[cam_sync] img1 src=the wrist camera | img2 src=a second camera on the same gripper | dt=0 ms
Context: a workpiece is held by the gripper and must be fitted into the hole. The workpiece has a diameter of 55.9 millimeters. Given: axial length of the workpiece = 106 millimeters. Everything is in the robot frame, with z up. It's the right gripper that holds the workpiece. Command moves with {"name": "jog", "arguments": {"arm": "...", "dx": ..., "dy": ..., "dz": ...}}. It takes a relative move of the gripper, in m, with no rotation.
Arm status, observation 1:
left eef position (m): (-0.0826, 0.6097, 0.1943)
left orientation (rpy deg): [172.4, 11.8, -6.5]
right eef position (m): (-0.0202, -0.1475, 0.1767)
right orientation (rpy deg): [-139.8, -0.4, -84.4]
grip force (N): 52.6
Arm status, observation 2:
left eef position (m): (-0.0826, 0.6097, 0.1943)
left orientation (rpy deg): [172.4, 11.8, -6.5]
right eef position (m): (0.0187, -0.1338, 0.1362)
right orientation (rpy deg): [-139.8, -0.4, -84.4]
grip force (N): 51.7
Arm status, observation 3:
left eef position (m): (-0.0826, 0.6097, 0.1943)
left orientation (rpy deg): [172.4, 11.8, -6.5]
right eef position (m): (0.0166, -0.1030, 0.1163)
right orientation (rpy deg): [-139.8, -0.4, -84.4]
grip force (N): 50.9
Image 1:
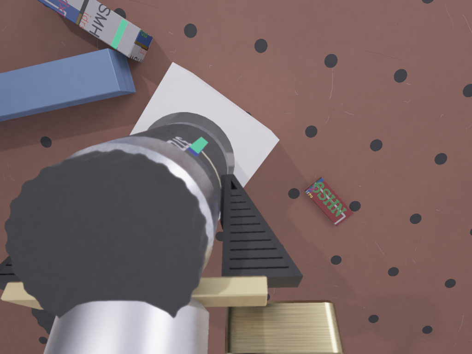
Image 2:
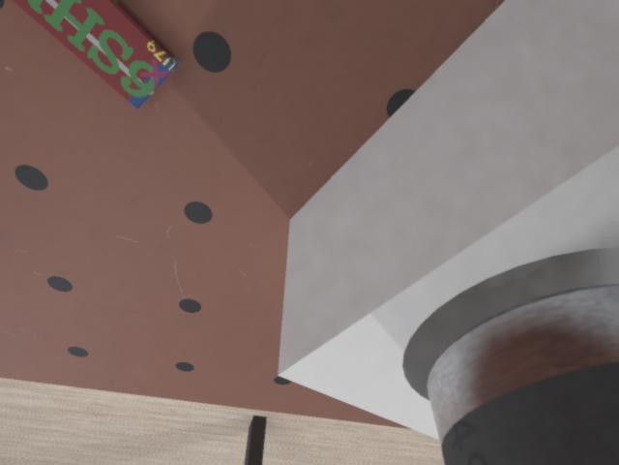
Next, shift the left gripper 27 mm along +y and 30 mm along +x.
{"name": "jog", "arguments": {"arm": "left", "dx": 0.0300, "dy": 0.0270, "dz": 0.0000}}

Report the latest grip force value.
50.9 N

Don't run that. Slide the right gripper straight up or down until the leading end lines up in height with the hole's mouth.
{"name": "jog", "arguments": {"arm": "right", "dx": 0.0000, "dy": 0.0000, "dz": -0.0043}}
